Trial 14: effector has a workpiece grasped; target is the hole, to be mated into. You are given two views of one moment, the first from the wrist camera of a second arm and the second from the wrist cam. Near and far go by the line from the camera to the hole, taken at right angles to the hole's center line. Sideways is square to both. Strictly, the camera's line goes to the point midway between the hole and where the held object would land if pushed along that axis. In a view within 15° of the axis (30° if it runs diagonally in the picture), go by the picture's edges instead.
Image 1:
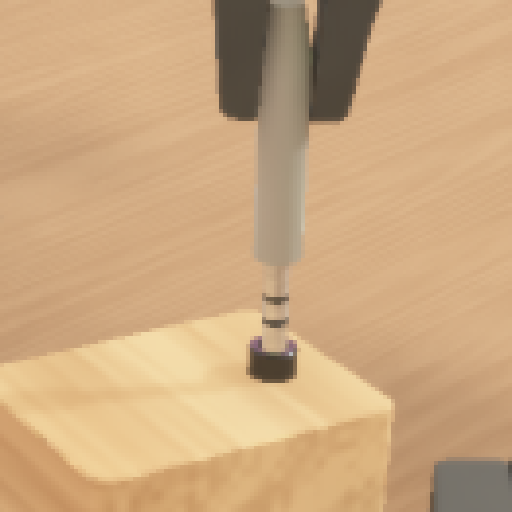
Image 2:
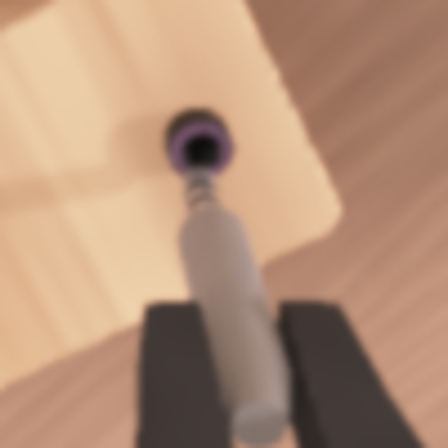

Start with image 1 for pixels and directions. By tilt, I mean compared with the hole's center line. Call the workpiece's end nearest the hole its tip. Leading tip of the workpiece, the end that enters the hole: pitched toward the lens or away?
Away

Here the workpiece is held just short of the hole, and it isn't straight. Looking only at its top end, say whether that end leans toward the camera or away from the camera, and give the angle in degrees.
Toward the camera, 2°

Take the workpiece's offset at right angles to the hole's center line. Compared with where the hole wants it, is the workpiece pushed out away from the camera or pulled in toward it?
Pulled in
